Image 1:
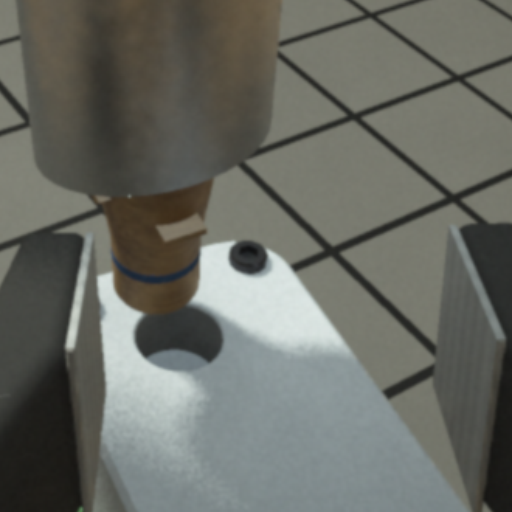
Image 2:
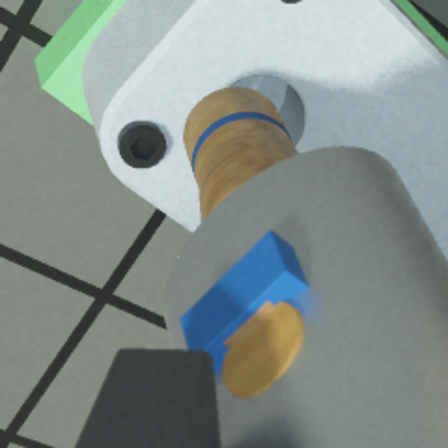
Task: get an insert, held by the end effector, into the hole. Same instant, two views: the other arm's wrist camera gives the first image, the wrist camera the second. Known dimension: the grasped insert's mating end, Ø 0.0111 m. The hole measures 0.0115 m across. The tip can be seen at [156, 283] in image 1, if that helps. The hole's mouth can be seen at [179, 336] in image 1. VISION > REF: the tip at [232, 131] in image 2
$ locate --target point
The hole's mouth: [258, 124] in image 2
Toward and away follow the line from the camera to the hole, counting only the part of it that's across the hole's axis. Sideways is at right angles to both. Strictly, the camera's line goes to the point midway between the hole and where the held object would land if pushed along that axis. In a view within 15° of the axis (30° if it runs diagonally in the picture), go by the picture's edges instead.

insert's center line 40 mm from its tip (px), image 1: [153, 20]
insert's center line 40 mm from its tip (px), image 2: [323, 360]
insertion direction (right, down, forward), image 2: [-0.31, -0.64, 0.71]
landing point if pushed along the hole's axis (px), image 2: [221, 108]
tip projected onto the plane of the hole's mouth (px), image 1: [154, 313]

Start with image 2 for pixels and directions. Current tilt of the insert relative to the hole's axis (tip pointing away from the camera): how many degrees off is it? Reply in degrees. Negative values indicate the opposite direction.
-2.5

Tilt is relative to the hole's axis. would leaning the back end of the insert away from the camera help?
no

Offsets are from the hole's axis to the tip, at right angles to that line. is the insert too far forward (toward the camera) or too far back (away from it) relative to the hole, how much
too far forward, 3.9 mm

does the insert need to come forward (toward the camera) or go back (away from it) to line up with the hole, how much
back, 3.9 mm

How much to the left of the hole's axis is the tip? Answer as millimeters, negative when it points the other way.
3.0
